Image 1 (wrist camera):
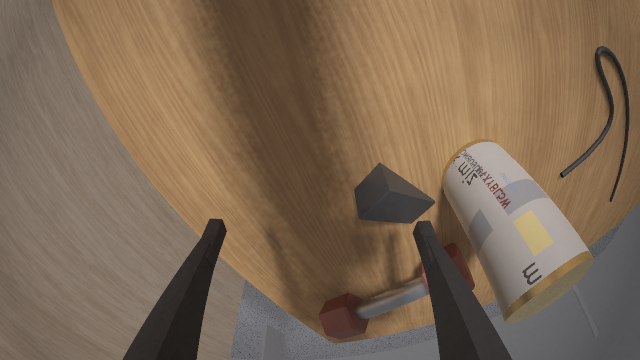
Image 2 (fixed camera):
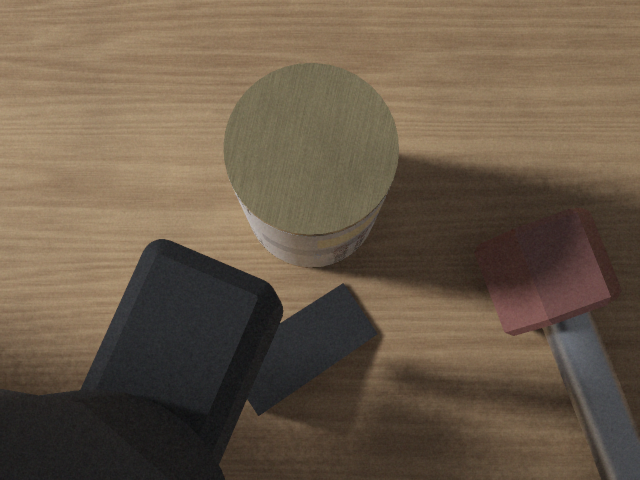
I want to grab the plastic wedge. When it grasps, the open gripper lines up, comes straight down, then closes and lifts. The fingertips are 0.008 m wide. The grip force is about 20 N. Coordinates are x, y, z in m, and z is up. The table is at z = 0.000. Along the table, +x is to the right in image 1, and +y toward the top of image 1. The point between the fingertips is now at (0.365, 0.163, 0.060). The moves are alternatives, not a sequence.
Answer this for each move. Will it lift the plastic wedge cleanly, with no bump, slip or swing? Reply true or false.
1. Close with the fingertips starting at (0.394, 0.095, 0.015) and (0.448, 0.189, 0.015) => true
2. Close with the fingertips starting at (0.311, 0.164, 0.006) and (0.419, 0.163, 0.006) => false
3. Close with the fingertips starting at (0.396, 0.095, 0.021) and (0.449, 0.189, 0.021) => true
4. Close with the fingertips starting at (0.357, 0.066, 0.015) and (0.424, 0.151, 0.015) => false
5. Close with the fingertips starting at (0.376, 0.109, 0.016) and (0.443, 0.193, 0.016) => true
